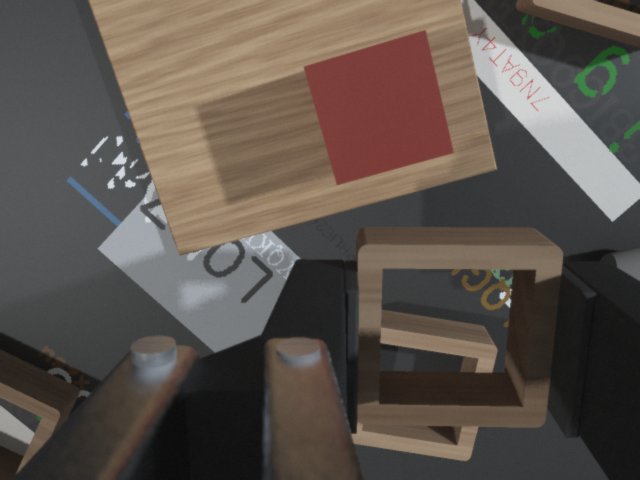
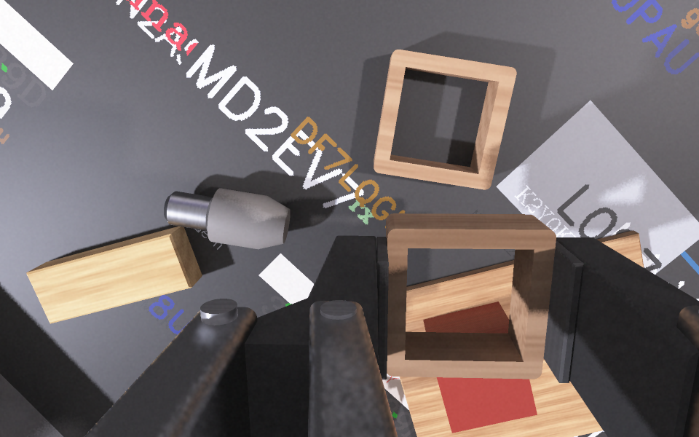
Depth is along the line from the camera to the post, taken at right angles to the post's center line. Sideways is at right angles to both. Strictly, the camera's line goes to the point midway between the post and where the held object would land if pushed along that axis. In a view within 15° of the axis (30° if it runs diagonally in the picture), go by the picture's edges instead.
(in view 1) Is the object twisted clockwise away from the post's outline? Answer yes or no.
Yes

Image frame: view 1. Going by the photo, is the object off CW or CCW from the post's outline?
It's off 16° CW.

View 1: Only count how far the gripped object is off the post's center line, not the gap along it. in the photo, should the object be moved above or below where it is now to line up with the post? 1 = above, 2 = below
1

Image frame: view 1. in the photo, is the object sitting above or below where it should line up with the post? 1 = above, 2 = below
2

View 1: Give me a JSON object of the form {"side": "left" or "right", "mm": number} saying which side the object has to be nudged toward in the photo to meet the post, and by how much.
{"side": "left", "mm": 11.6}

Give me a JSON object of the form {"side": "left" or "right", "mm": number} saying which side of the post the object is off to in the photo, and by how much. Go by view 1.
{"side": "right", "mm": 11.6}

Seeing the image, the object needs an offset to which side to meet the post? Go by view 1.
The left
